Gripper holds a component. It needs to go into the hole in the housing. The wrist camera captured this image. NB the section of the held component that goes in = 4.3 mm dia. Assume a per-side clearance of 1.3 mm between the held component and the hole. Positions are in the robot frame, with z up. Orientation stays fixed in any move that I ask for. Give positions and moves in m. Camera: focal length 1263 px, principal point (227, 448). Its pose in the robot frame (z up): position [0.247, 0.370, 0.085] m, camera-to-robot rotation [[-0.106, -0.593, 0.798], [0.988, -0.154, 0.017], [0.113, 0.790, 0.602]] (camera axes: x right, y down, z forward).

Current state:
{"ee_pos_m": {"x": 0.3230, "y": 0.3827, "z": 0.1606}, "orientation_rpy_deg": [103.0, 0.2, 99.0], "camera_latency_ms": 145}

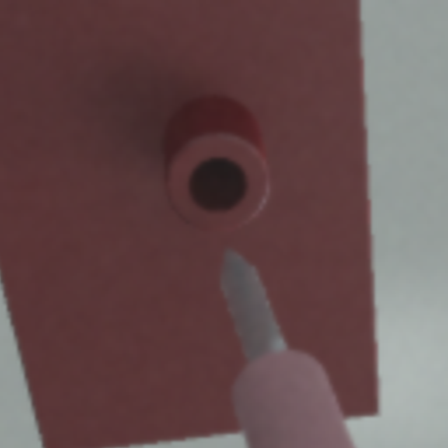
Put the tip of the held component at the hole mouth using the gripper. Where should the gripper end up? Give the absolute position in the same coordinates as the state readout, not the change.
{"x": 0.3249, "y": 0.3826, "z": 0.1533}
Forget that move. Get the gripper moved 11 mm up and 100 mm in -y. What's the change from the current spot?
{"x": 0.0000, "y": -0.1000, "z": 0.0110}
